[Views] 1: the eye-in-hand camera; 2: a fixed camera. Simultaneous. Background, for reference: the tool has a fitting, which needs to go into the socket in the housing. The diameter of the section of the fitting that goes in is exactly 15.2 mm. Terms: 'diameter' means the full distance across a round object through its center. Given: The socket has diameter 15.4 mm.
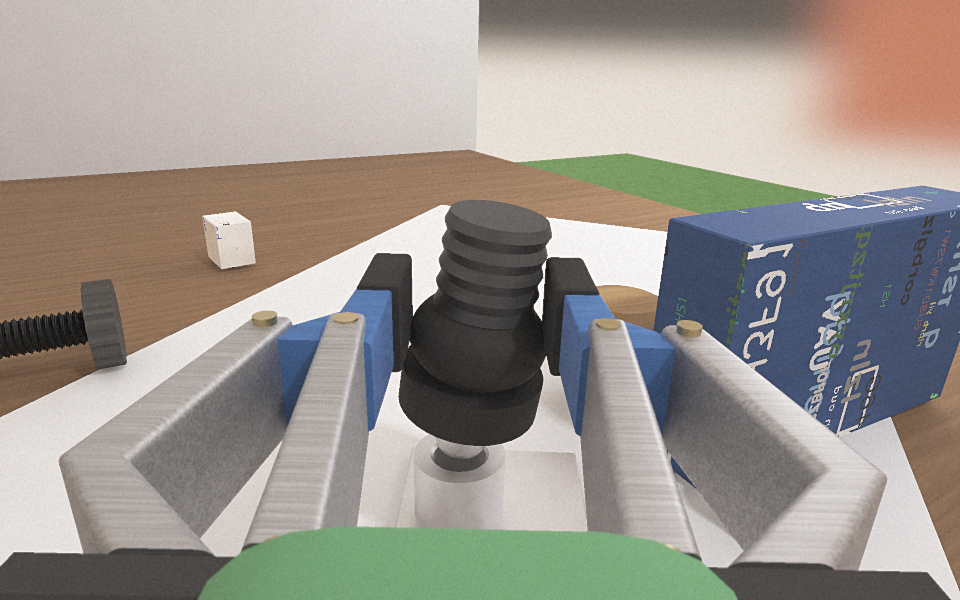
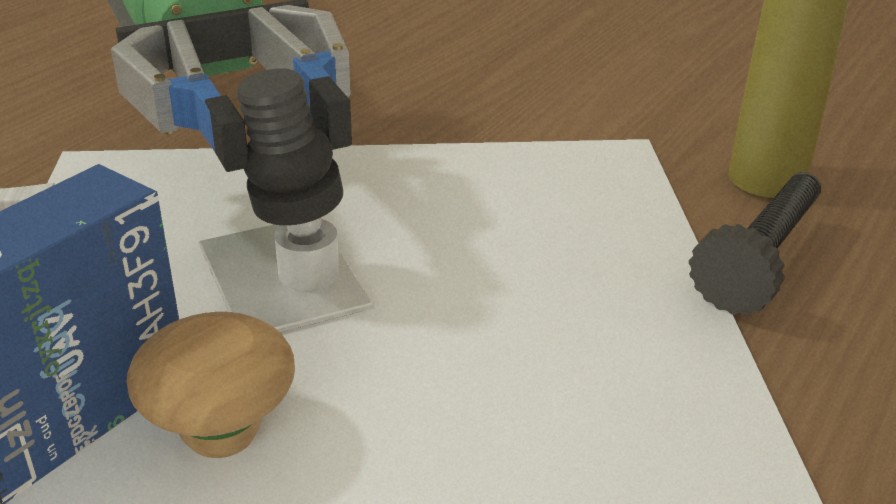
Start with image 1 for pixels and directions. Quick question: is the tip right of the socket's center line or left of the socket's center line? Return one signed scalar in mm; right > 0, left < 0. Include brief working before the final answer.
Tip at x=459, y=444, socket at x=459, y=453
Gap along the axis ≈ 3.1 mm
Pushed straight in, it lands at x=459, y=453
Its miss has a component of 0.0 px left
Scale that way ≈ 3.42 px/mm
Offset = 0.0 / 3.42 = 0.0 mm
Answer: 0.0
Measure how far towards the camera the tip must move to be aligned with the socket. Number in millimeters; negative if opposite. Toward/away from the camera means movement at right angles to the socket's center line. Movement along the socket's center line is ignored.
0.0
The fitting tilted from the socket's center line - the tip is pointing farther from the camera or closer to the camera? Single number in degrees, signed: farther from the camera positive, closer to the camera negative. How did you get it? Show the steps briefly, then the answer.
If it were straight, the fitting would be seen about 55° from end-on
It's seen about 53° from end-on
Its top leans 55 - 53 = 2° closer to the camera, so its tip points farther from the camera
Answer: 2
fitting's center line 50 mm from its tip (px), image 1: x=487, y=287
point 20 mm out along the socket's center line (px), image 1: x=460, y=393
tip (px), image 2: x=305, y=227
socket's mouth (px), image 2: x=305, y=234
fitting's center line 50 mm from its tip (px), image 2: x=280, y=126
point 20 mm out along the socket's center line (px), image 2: x=302, y=194
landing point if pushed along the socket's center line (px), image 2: x=305, y=234
